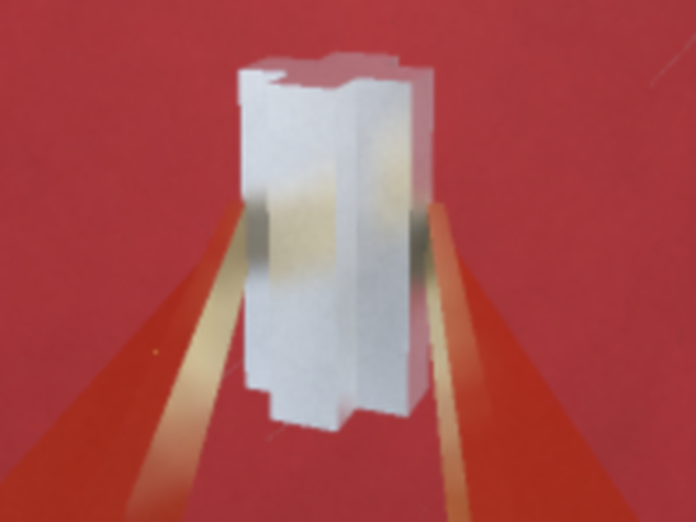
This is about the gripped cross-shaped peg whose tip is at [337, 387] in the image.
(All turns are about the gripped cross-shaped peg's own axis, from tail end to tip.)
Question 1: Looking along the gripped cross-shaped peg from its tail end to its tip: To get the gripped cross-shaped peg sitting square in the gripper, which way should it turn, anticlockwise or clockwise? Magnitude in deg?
Anticlockwise, 20°

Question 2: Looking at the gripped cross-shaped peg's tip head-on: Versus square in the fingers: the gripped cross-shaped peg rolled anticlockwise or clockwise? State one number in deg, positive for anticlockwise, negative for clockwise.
20

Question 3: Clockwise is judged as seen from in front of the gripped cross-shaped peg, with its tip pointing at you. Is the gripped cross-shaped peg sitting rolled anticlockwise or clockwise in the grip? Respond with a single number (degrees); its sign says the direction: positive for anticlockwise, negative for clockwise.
20

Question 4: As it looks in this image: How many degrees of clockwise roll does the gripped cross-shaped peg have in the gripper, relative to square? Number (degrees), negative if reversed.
20
